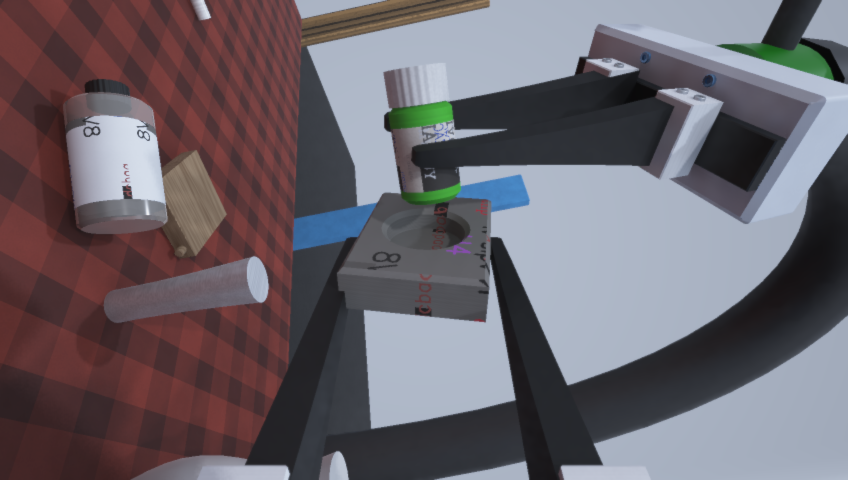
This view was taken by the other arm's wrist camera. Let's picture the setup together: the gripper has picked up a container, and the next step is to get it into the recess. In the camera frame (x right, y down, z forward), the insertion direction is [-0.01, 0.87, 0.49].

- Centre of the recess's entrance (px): [425, 227]
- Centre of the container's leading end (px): [431, 197]
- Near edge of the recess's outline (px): [425, 247]
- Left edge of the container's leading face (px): [407, 201]
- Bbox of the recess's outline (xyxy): [386, 210, 465, 247]
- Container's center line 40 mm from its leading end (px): [416, 87]
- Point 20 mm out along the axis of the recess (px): [426, 179]
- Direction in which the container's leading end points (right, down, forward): [0.14, 0.93, 0.33]
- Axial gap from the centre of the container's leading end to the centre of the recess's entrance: 12 mm
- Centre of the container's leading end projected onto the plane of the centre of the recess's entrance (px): [431, 226]
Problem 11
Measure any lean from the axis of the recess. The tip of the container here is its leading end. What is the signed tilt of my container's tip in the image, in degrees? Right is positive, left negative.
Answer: 9°
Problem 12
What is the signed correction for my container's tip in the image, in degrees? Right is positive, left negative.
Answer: -9°
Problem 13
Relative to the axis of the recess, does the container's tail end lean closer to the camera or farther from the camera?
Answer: Farther
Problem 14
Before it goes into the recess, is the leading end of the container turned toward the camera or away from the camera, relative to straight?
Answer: toward
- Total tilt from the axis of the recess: 13 degrees
